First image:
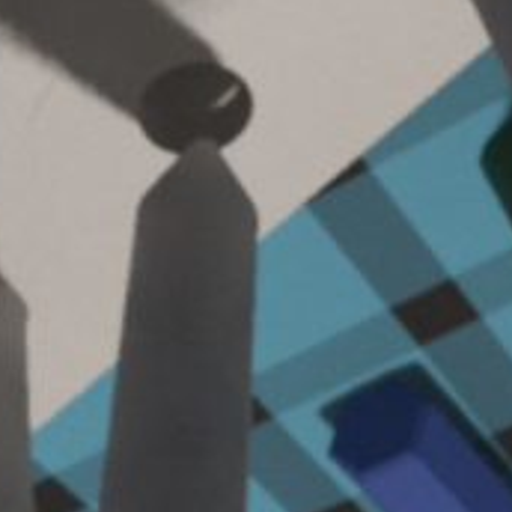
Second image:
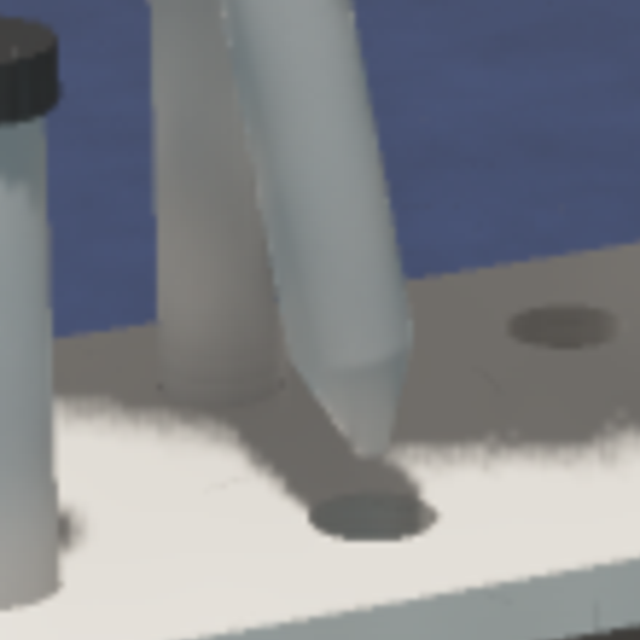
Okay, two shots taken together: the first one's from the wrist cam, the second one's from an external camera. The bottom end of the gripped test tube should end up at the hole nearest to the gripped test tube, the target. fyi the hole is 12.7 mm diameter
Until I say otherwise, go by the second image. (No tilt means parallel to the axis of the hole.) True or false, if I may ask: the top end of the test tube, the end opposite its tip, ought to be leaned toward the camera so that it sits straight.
True
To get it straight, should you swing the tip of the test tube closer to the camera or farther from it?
farther
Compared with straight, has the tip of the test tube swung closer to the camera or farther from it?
closer
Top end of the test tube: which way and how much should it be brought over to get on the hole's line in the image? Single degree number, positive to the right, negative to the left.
10°
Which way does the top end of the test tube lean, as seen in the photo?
Left
